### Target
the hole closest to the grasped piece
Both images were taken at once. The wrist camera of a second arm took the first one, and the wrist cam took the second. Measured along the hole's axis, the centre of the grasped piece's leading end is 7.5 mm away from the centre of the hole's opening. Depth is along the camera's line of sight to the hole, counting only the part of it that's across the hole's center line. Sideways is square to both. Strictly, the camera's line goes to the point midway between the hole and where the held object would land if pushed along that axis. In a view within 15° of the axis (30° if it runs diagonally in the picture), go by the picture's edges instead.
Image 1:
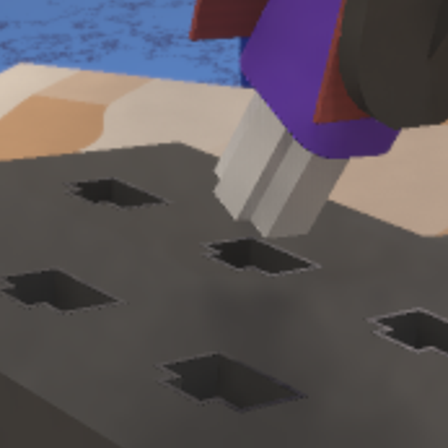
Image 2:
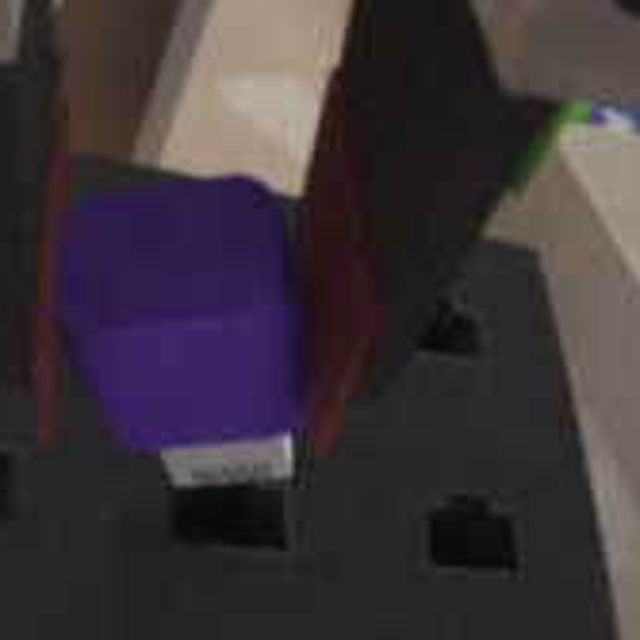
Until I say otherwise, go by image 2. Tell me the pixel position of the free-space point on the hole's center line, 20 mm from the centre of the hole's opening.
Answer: (305, 424)

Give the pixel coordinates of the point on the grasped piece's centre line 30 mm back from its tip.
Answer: (174, 281)

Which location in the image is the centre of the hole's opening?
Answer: (232, 514)

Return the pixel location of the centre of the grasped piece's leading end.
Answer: (233, 453)

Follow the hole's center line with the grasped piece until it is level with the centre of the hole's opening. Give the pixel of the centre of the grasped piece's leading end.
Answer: (210, 485)

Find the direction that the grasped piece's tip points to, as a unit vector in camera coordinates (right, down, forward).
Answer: [0.28, 0.56, 0.78]

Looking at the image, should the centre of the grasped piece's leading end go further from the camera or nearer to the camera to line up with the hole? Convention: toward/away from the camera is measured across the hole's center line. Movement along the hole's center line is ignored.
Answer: nearer

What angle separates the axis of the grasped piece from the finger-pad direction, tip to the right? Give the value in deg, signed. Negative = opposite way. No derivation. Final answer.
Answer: 16

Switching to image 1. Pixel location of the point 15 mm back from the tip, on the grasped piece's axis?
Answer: (312, 106)

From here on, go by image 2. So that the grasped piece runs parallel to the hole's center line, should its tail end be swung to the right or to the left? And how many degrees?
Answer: right, 22°

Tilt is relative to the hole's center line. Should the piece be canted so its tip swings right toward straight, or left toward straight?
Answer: Left

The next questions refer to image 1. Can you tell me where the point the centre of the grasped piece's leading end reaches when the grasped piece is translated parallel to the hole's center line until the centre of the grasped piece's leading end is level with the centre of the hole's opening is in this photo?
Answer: (253, 265)

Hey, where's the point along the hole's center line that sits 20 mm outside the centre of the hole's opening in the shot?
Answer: (275, 94)

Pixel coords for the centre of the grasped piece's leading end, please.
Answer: (259, 203)

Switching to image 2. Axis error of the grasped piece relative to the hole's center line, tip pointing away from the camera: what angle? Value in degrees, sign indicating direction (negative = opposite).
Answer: 18

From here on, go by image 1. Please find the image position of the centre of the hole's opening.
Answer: (260, 255)

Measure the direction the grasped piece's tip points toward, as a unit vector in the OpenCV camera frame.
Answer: [-0.42, 0.74, 0.52]

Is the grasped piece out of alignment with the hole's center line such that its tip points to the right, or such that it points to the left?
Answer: left

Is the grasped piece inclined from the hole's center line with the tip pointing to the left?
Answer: yes

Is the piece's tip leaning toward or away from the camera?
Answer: It's leaning away from the camera.
